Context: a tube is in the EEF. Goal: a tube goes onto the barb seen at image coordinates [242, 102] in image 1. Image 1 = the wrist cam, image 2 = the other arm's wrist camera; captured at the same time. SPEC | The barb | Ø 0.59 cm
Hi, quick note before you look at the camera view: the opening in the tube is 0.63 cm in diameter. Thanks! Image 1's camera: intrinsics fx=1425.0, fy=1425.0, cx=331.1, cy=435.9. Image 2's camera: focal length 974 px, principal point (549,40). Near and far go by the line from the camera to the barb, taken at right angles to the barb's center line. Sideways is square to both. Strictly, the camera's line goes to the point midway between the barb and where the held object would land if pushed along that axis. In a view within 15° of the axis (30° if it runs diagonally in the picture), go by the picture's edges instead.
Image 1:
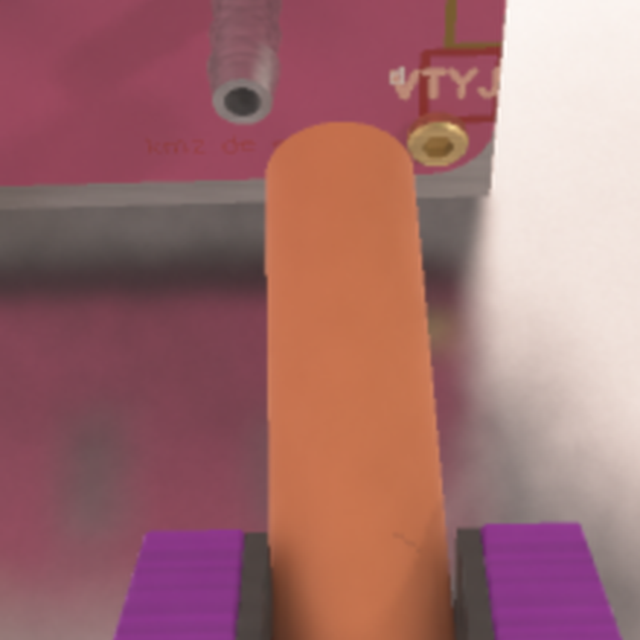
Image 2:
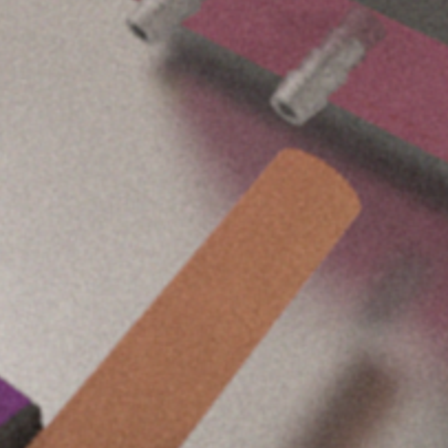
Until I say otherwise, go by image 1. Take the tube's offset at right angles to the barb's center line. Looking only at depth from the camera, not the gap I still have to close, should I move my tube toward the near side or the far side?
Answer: Toward the near side.
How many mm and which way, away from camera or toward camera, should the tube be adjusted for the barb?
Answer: 3.6 mm toward the camera.
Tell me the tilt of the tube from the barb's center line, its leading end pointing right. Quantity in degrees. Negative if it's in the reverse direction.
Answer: -1
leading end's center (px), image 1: (339,174)
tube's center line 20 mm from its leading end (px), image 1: (350,379)
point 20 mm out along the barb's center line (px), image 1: (234,301)
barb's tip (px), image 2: (286,110)
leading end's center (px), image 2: (320,180)
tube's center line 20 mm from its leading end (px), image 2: (205,324)
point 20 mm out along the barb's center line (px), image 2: (165,242)
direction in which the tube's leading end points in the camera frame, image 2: [0.47, -0.67, 0.57]
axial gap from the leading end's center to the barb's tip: 4.0 mm
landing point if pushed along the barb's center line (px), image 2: (341,156)
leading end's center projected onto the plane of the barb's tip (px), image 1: (339,138)
